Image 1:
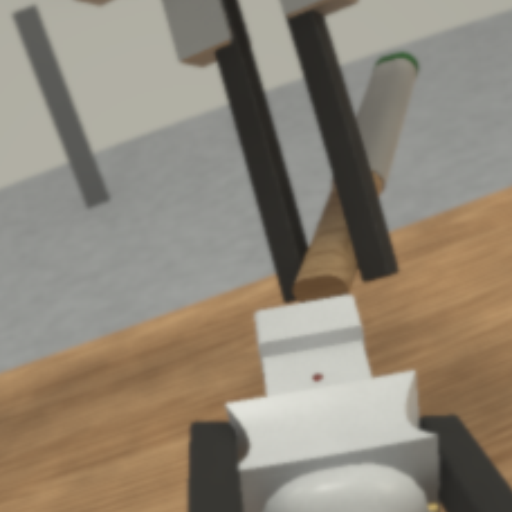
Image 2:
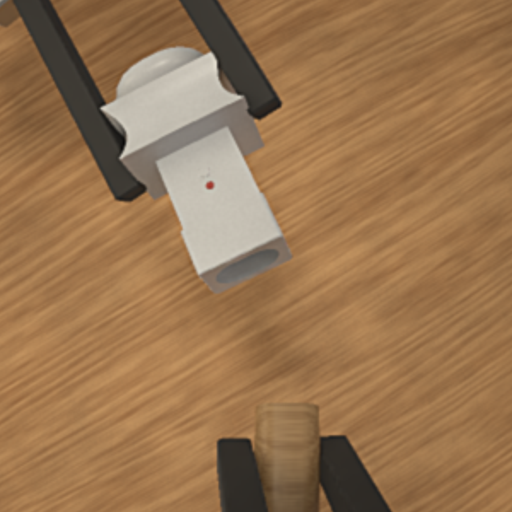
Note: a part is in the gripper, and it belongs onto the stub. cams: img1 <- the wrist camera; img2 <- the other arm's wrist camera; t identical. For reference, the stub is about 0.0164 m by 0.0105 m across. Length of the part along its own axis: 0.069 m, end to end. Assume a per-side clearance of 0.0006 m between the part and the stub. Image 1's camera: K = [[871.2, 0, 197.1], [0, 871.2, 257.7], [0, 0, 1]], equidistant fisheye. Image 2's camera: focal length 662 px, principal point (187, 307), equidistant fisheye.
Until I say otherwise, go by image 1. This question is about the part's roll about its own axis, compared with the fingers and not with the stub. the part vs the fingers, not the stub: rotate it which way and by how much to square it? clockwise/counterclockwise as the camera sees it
clockwise, 11°

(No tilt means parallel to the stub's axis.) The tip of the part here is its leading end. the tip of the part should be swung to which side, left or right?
right

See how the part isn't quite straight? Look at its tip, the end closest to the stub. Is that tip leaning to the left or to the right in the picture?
Left

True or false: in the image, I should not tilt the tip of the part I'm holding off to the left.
True

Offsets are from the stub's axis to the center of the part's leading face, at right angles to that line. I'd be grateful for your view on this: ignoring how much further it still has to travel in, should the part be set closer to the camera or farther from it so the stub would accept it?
farther

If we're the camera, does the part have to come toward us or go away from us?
away from us

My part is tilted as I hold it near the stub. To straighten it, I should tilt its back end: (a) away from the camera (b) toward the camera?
a

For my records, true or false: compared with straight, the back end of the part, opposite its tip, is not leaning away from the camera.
True

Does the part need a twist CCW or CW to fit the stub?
It needs a 14° twist CCW.

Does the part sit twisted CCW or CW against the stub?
It sits twisted 14° CW.
